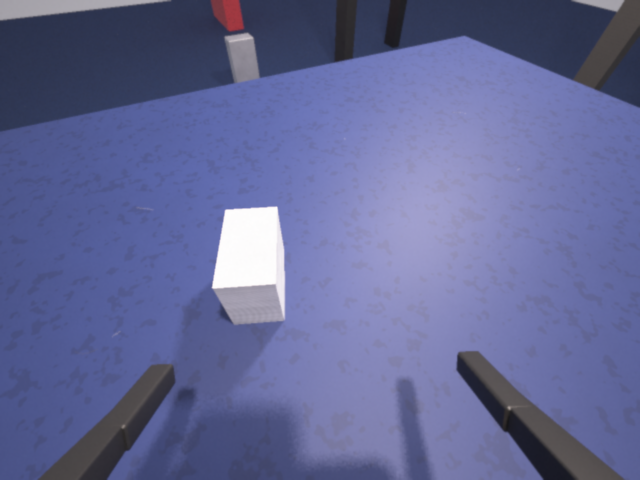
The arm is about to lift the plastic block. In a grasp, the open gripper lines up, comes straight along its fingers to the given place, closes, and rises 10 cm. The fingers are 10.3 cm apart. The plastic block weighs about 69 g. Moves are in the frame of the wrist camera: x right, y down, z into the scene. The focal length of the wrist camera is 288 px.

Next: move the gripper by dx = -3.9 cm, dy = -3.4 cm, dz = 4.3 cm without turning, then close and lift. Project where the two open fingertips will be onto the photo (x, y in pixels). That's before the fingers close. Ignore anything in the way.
(142, 267) and (342, 260)

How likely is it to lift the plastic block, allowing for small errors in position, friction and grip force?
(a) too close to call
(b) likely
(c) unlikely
c

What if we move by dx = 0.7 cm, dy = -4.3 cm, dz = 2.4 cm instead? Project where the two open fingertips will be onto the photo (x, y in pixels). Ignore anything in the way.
(218, 250) and (446, 243)

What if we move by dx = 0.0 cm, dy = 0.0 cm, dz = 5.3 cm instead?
(224, 328) and (410, 320)
